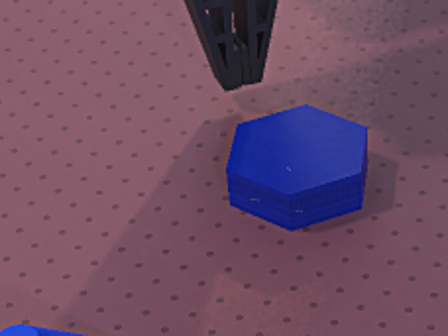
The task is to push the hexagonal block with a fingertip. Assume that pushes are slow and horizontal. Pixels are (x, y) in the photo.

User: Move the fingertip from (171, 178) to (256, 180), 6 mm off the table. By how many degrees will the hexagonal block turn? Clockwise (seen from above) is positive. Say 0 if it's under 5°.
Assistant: -19
